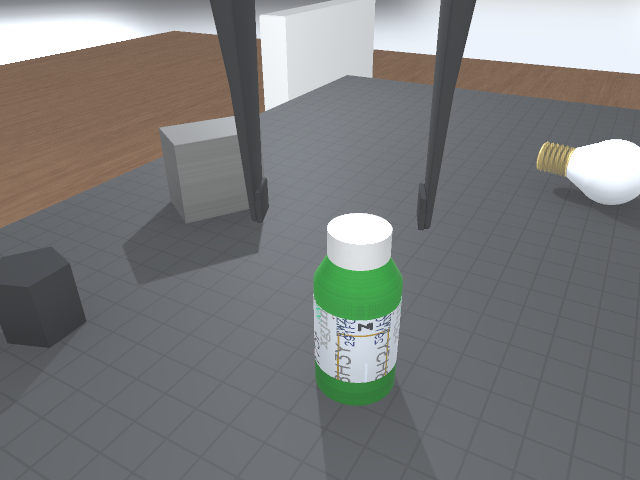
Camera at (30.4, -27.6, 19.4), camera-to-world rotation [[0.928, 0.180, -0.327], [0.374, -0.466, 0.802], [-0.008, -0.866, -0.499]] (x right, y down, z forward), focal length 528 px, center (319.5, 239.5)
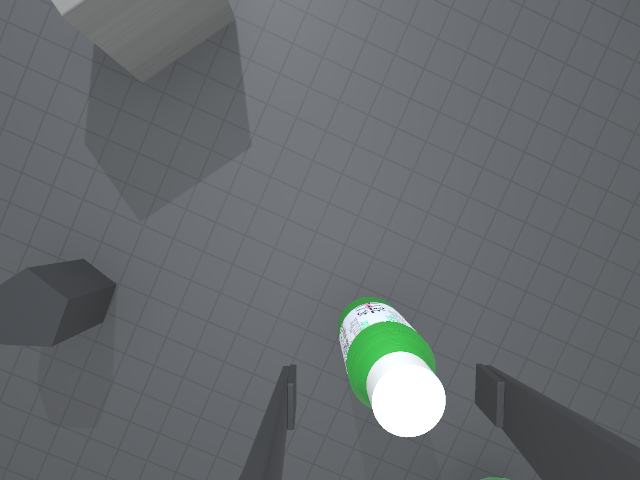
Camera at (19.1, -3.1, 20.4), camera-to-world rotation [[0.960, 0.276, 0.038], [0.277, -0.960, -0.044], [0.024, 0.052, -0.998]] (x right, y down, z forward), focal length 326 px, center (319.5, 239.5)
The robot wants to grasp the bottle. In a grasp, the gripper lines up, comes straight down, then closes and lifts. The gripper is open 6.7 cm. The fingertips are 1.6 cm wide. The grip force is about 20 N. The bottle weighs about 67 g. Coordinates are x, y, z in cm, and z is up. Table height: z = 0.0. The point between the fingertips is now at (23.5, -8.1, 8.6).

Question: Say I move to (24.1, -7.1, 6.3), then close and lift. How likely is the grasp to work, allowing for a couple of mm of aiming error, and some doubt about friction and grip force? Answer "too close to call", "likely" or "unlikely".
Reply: too close to call

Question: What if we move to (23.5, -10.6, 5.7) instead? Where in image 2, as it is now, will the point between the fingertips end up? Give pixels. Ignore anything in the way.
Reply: (356, 404)

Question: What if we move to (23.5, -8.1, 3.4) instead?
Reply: (364, 335)

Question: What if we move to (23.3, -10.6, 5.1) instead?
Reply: (350, 396)

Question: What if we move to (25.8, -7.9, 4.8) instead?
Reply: (414, 355)

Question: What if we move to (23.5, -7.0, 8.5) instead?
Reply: (394, 356)

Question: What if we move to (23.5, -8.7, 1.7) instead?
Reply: (356, 336)

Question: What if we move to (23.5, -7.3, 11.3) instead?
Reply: (414, 405)
